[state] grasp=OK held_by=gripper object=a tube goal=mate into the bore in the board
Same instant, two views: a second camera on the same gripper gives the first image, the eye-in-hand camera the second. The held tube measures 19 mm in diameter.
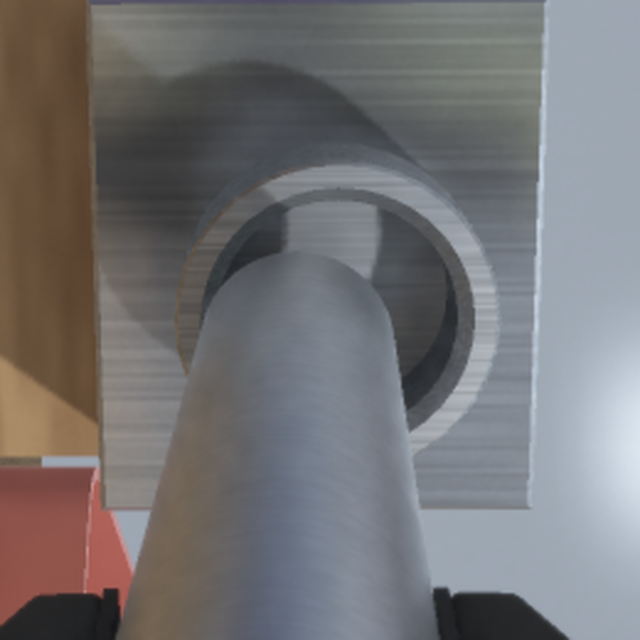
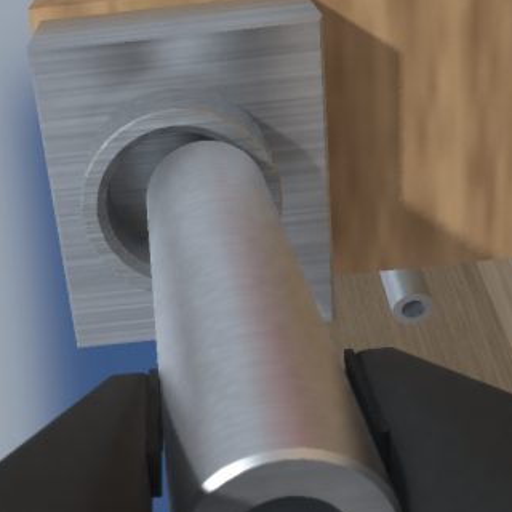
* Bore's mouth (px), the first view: (337, 322)
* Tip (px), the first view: (297, 345)
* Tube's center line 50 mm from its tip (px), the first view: (282, 579)
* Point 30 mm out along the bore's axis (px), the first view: (353, 425)
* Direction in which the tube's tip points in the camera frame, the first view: [0.04, -0.22, 0.97]
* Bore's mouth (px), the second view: (181, 207)
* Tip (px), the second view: (206, 198)
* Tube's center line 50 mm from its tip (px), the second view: (244, 359)
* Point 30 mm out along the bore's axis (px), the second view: (188, 294)
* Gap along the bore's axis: 1.9 mm
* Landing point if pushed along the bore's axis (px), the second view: (206, 194)
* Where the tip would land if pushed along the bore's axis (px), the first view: (296, 340)

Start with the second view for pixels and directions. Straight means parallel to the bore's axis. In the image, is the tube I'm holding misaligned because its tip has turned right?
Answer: No

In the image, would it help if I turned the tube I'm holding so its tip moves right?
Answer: Yes

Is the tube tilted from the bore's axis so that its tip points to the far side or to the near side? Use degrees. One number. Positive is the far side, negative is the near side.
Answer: 1.1

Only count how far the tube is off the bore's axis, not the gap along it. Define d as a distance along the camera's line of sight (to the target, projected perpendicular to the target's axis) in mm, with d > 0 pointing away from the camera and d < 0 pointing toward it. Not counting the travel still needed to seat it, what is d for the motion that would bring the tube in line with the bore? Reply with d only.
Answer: 1.8

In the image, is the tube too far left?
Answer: No

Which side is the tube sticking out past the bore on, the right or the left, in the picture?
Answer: right

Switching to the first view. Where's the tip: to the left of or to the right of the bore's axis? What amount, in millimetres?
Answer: Left, 4.2 mm

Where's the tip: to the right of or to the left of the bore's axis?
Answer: Left

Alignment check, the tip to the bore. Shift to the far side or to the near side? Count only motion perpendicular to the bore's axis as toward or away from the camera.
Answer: Near side
